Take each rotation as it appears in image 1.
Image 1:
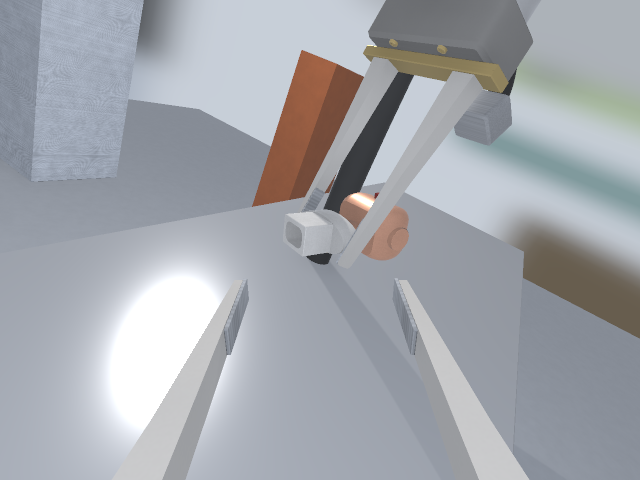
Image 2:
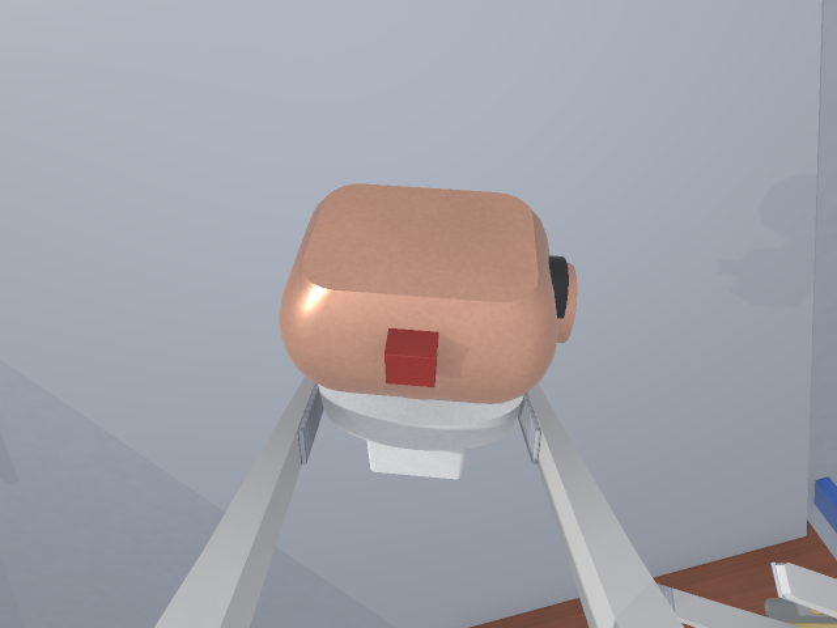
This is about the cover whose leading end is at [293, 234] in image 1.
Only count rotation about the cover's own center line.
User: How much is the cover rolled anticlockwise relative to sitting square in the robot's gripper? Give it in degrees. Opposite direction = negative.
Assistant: 5

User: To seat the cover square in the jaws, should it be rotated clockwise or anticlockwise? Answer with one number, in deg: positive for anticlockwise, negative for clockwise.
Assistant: -5
